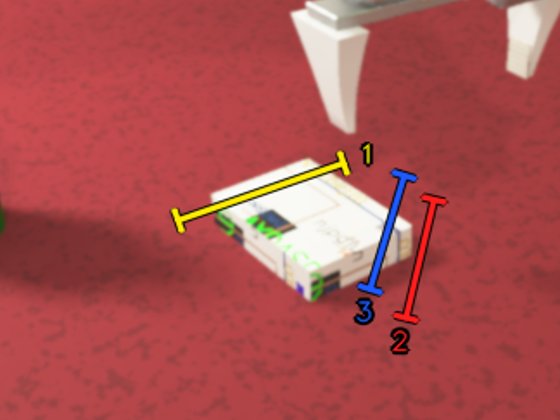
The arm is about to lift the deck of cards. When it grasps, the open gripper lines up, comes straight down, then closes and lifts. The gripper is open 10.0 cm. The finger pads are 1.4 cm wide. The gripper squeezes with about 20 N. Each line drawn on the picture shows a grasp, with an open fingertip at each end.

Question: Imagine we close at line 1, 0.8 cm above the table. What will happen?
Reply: It's held firmly, and lifts cleanly.
